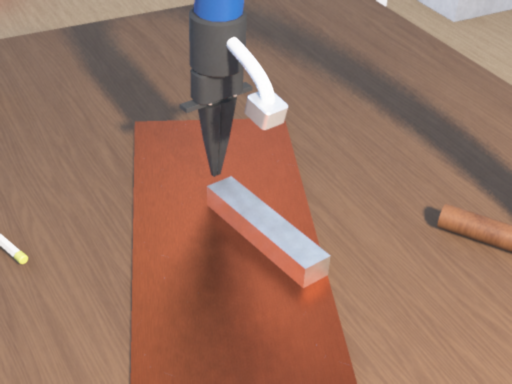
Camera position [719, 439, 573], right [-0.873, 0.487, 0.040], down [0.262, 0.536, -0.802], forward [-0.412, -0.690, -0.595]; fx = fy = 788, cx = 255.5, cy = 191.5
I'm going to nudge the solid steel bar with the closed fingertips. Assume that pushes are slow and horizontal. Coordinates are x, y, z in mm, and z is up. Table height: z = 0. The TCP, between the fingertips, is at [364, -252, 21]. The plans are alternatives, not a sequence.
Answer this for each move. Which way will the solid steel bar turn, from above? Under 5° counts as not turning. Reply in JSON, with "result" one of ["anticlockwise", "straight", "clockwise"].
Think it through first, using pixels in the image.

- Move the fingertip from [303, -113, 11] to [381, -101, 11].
Center of mass: [264, 228]
Path: [319, 233] to [264, 260]
Looking along the push, its line passes 39 mm left of the center of mass.
Pushing on the left turns it clockwise.
Answer: {"result": "clockwise"}

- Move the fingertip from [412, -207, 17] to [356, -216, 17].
Center of mass: [264, 228]
Path: [195, 208] to [235, 191]
Looking along the push, its line passes 71 mm left of the center of mass.
Pushing on the left turns it clockwise.
Answer: {"result": "clockwise"}
